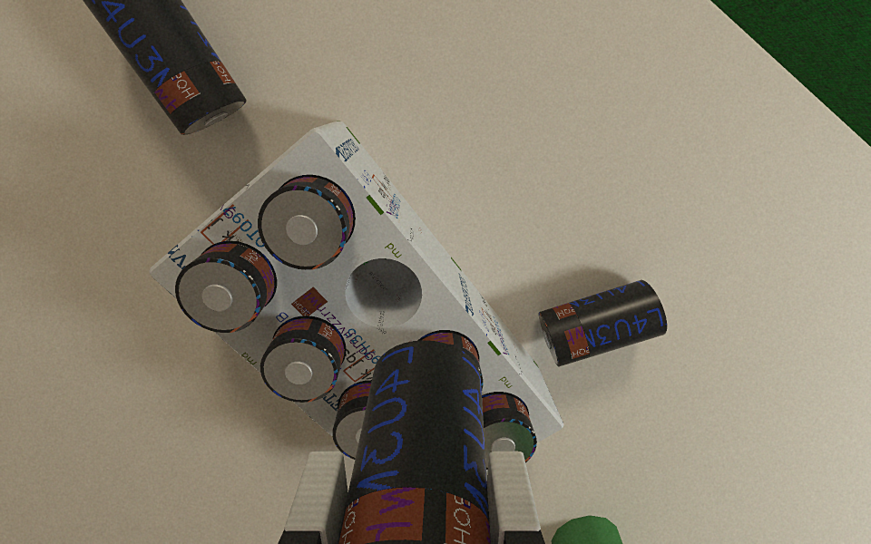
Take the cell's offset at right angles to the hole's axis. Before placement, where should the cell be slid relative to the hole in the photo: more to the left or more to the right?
It should be slid more to the left.
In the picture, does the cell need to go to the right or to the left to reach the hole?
It needs to go to the left.
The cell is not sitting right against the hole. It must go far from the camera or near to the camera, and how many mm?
Far from the camera, by 4 mm.
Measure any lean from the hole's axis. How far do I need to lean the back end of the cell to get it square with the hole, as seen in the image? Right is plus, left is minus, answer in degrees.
3°
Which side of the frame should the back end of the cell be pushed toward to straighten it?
Right
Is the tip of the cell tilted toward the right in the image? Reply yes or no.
yes
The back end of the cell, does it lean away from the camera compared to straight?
Yes
